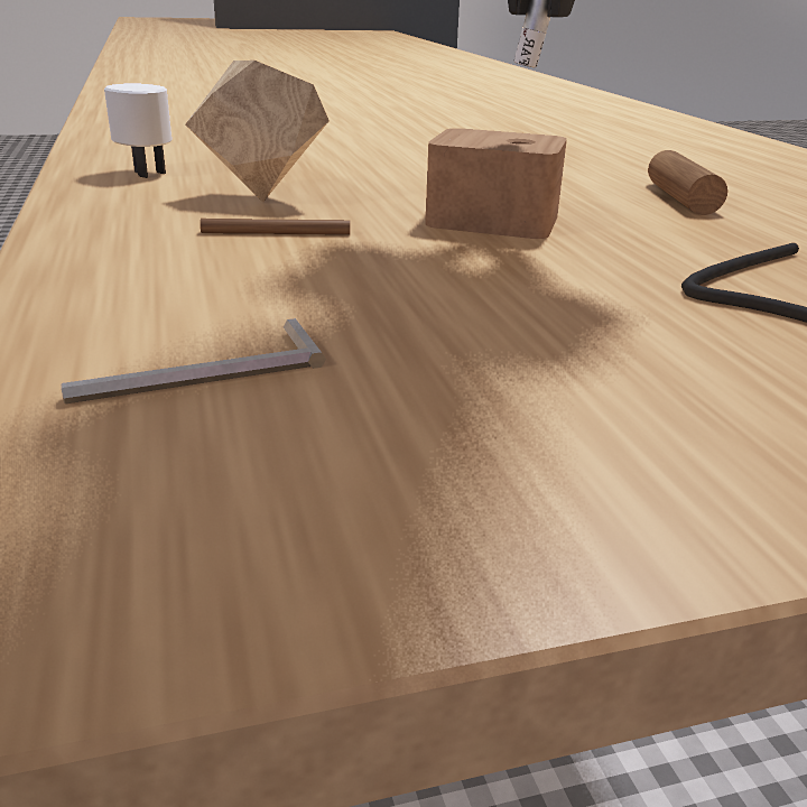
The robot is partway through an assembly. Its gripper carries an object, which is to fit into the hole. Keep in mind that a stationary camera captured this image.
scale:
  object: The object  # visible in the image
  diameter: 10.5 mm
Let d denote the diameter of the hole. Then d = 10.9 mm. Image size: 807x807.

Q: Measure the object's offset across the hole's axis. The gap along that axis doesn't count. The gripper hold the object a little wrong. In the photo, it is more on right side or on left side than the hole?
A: Left side
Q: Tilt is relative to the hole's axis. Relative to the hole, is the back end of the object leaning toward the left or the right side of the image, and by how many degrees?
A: Toward the right side, 10.7 degrees
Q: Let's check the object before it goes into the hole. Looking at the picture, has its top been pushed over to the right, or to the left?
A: Right
